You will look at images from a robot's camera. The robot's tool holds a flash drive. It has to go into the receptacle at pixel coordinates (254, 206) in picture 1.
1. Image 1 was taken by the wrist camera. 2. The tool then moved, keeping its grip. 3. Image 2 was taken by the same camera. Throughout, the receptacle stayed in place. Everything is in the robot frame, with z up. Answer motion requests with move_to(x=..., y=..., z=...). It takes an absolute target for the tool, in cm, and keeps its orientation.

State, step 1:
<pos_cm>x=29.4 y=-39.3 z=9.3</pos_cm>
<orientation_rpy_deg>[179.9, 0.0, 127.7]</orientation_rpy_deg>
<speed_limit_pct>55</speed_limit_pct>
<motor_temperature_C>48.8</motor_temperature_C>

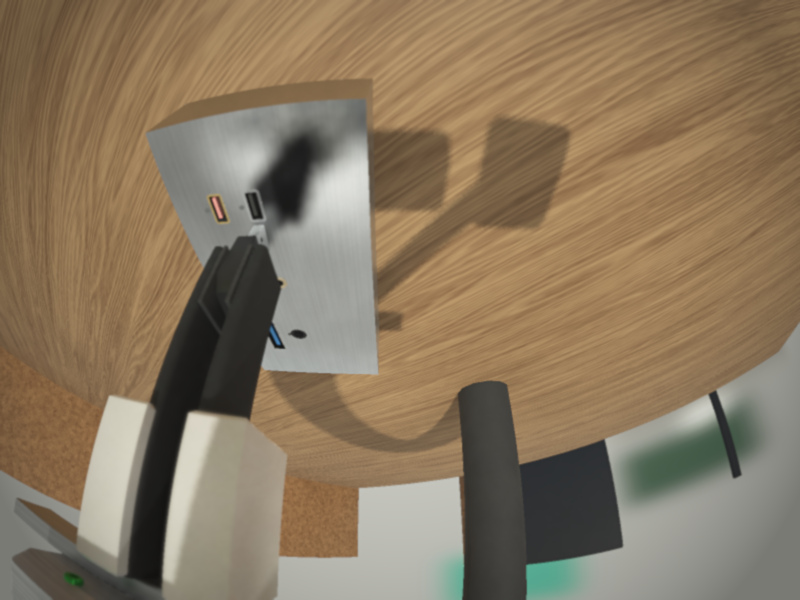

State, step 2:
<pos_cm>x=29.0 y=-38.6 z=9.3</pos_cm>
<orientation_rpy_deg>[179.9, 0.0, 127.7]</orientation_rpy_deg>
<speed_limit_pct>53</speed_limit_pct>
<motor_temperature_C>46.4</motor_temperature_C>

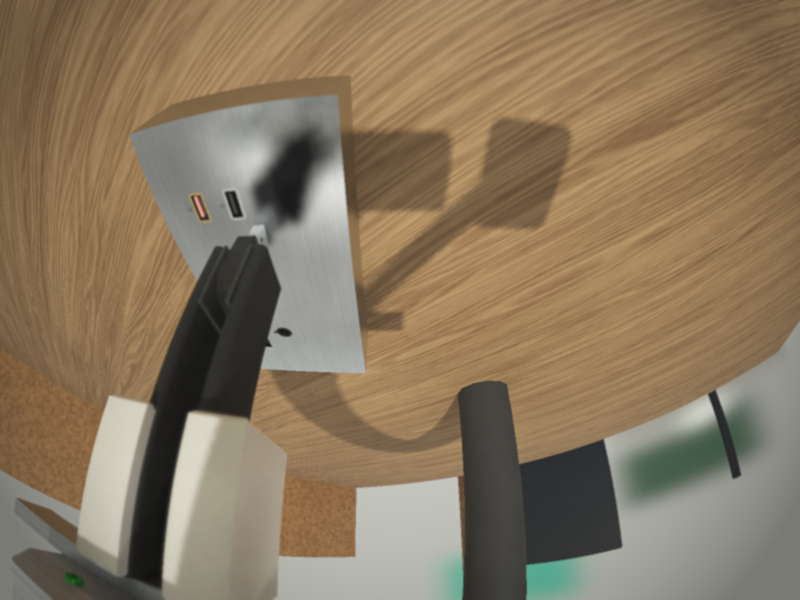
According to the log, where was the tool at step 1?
x=29.4 y=-39.3 z=9.3
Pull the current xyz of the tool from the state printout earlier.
x=29.0 y=-38.6 z=9.3
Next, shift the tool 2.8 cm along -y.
move_to(x=29.0, y=-41.4, z=9.3)
